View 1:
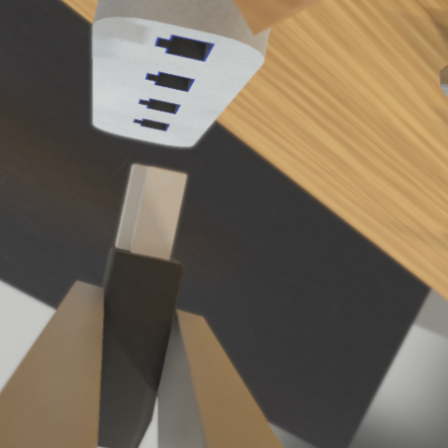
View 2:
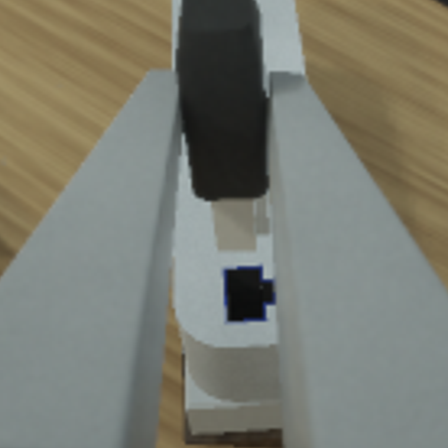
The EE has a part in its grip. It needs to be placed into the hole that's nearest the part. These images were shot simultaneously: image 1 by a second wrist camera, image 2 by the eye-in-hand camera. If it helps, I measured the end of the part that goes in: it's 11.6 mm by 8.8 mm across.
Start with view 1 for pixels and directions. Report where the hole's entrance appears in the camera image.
(188, 48)
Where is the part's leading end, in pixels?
(164, 170)
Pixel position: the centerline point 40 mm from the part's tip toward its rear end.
(117, 395)
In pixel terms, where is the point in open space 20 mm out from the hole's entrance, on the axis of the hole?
(166, 157)
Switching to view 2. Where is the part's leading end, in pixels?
(237, 226)
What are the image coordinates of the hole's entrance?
(244, 294)
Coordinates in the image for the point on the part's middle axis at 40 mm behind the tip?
(219, 44)
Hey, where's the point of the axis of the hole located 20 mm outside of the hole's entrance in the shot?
(238, 234)
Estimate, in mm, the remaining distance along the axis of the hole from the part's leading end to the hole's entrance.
22 mm
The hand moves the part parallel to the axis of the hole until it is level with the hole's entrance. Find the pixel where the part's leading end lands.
(244, 294)
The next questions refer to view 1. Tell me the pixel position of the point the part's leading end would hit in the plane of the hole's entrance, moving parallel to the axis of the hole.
(188, 48)
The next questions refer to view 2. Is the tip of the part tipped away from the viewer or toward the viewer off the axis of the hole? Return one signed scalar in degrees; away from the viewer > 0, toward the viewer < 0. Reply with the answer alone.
-5
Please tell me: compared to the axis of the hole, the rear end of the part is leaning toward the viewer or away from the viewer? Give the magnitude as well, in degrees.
away, 5°
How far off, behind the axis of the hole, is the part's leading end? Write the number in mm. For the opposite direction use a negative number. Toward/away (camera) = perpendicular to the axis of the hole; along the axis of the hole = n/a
0
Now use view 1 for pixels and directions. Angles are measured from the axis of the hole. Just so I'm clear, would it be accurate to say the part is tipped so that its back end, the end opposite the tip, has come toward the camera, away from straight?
No
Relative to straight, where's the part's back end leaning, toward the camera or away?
It's leaning away from the camera.
